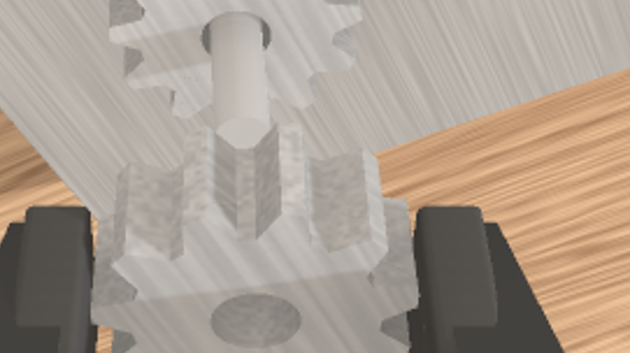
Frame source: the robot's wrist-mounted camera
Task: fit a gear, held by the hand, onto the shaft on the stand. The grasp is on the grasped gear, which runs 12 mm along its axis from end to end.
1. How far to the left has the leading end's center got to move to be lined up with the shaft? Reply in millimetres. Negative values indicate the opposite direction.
1
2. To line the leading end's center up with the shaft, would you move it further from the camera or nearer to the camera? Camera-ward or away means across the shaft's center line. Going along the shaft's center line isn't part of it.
Further
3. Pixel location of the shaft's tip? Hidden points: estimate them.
(242, 136)
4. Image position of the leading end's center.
(253, 229)
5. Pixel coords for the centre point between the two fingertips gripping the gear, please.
(252, 258)
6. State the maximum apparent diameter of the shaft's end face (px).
56 px
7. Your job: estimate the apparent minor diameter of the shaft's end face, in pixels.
38 px
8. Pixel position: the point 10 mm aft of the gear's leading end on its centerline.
(255, 304)
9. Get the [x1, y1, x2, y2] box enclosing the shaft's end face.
[214, 117, 270, 155]
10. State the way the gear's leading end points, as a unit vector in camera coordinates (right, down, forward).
[0.00, -0.69, 0.73]
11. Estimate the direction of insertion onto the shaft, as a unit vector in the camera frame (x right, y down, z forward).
[-0.04, -0.70, 0.71]
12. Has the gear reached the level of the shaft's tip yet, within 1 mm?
No
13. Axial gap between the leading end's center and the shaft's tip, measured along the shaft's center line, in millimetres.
20 mm
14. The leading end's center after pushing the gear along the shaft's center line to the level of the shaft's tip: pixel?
(244, 97)
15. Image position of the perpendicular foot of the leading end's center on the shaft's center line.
(251, 268)
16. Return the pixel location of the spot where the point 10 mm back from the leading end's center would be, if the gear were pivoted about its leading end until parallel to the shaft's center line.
(258, 306)
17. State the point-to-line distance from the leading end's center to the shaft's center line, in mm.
7 mm
